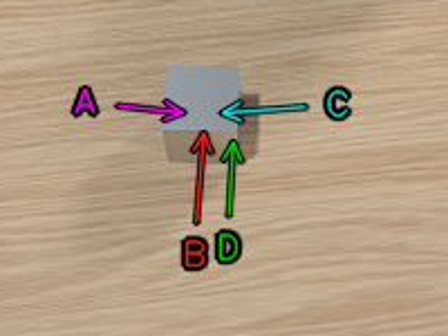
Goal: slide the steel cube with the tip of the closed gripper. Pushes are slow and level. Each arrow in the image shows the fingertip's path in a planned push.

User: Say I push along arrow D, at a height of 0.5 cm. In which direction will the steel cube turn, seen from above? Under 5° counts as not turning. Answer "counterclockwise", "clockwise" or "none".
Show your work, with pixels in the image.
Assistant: The push goes from (229, 215) to (233, 142).
In the image, it goes mostly up.
The center of mass is at (204, 115). Projected to the push's height, it's at (205, 125).
The push's line passes right of the center of mass.
Pushing up, right of the center of mass, turns it counterclockwise.
Answer: counterclockwise
